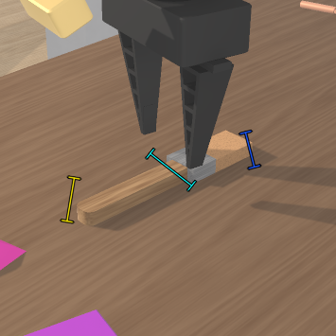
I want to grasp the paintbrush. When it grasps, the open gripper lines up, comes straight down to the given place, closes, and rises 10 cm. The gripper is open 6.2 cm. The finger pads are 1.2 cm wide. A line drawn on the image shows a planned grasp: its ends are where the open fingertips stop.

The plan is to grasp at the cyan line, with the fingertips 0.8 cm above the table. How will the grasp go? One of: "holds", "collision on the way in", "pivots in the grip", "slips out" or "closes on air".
holds
